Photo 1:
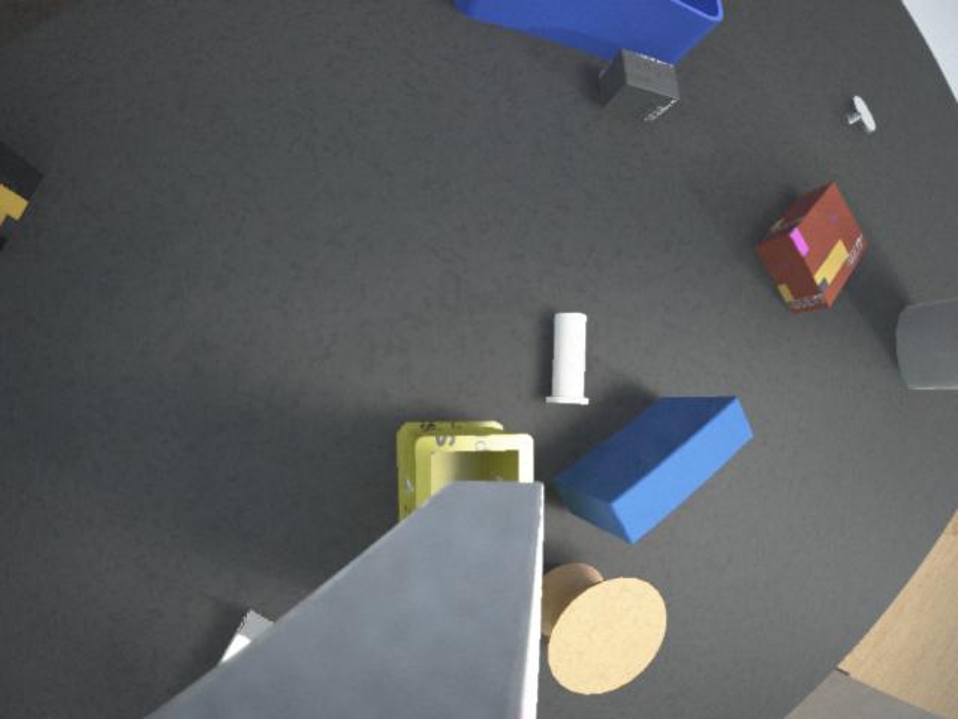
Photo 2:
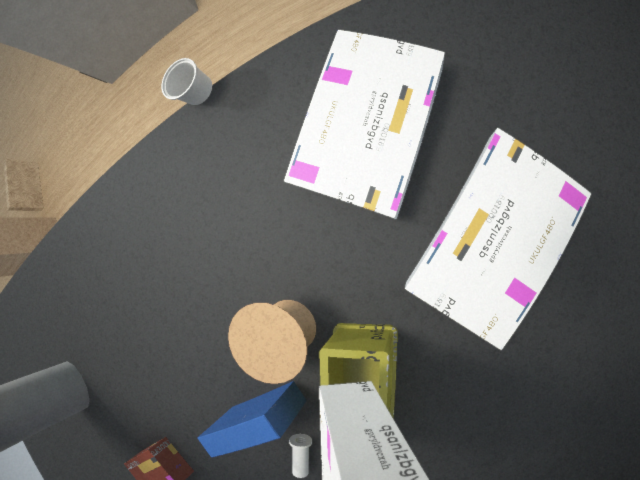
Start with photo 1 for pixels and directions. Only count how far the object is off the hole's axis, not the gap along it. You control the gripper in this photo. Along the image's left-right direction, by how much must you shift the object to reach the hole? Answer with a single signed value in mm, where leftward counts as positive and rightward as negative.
-2 mm

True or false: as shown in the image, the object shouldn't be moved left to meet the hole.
True

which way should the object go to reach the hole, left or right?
right

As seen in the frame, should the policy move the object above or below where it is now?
Above

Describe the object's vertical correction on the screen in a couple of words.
Move it up

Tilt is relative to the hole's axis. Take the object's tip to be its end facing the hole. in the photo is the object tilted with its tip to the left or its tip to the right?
right
